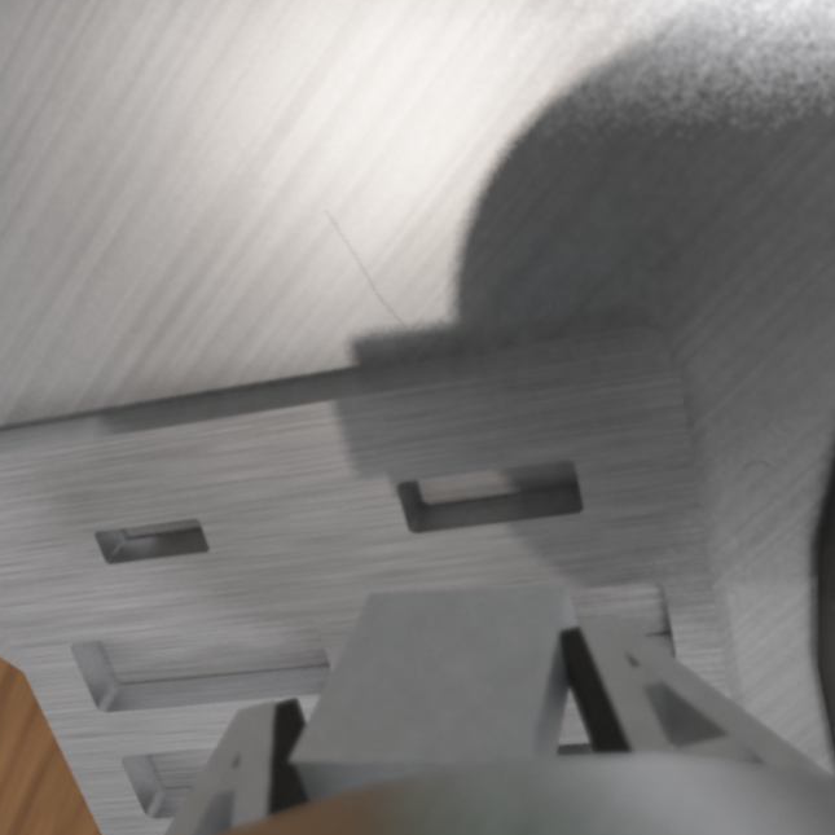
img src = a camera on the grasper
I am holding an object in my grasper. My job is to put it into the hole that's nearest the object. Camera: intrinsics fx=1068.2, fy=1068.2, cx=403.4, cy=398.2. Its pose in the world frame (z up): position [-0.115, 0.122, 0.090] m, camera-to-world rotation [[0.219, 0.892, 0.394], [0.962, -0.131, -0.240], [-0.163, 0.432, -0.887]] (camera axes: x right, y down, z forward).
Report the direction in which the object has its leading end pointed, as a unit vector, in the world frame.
[0.00, 0.11, -0.99]

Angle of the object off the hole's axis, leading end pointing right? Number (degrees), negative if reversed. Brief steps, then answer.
Leading end at [471, 614]
20 mm back along its center line: [428, 743]
If it were straight, that would be at [449, 742]
The difference has a component of 20.8 px left
At about 10.47 px/mm, that's 20.8 / 10.47 = 2.0 mm
Its back end leans asin(2.0 / 20) = 6° that way, so its leading end points right
=> 6

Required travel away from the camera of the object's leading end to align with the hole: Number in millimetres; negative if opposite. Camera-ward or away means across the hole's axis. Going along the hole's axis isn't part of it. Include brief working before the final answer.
Leading end at [471, 614], hole at [489, 497]
Gap along the axis ≈ 27.4 mm
Pushed straight in, it lands at [493, 490]
Its miss has a component of 7.9 px closer to the camera
Scale that way ≈ 6.34 px/mm
Offset = 7.9 / 6.34 = 1.2 mm
=> 1.2

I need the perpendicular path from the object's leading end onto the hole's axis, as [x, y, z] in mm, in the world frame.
[1.0, -0.8, 0.0]

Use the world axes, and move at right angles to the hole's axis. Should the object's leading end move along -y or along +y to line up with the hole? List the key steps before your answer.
Move right ≈ -0.4 mm, along [0.33, 0.94, 0.00]
Move farther from the camera ≈ 1.3 mm, along [0.94, -0.33, 0.00]
y: -0.4 × 0.94 + 1.3 × -0.33 = -0.8 mm
=> -y

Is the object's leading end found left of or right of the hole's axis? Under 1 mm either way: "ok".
ok

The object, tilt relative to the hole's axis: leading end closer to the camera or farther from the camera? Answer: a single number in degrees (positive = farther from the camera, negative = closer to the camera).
-2

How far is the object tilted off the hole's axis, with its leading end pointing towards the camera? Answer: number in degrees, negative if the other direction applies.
2

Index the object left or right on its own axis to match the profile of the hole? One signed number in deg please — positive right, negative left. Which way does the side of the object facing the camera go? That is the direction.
0

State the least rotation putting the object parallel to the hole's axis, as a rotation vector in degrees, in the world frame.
[-6, 0, 0]
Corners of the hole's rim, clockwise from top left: [395, 483], [573, 458], [584, 512], [409, 534]
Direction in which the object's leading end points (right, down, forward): [0.26, -0.44, 0.86]
